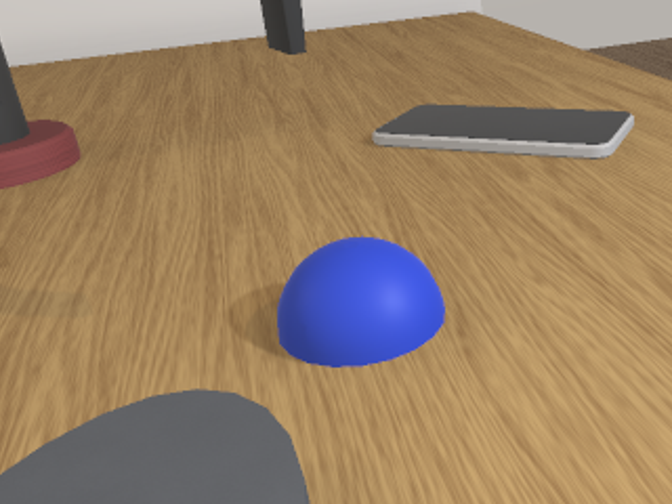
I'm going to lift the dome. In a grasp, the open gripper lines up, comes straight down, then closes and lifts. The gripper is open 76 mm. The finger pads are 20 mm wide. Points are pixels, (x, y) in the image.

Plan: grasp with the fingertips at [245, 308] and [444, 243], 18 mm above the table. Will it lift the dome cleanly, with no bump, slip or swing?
No
